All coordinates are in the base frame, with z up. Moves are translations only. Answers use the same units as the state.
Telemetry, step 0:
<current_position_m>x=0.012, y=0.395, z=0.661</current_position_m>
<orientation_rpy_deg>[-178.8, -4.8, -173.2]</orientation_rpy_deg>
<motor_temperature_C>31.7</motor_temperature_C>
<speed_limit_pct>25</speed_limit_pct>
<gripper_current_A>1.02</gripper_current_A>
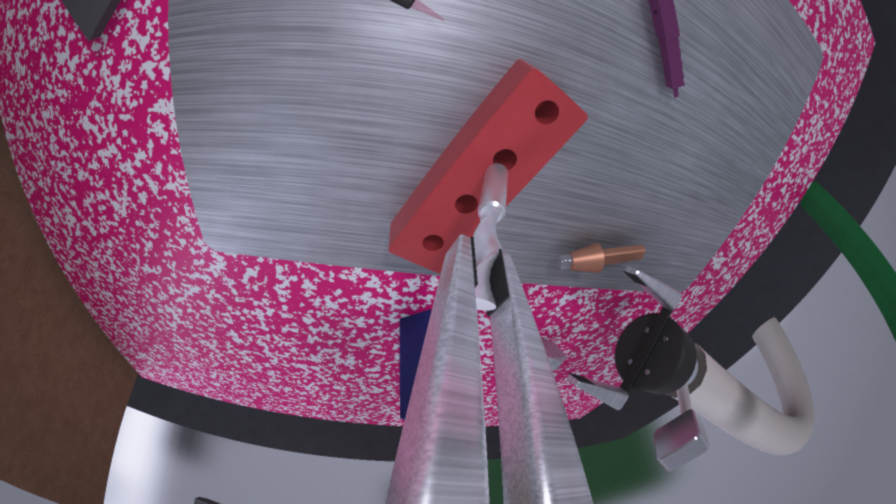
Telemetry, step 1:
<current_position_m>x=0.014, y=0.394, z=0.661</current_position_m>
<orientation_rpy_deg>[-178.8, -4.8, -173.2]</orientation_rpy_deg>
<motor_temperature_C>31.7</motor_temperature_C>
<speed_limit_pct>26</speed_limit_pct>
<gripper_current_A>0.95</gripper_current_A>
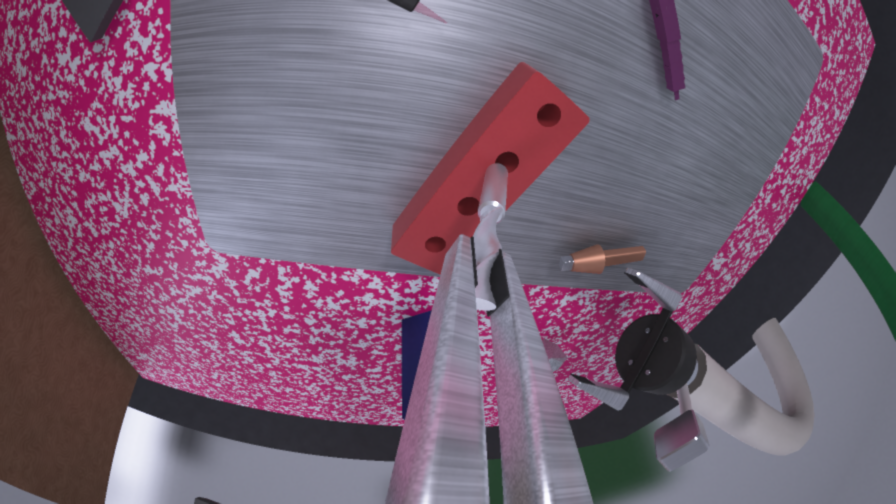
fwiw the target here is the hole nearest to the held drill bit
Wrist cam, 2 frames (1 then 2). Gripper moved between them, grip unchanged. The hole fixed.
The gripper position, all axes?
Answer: x=0.014, y=0.394, z=0.661

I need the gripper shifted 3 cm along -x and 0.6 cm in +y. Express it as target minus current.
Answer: x=-0.030, y=0.006, z=0.000
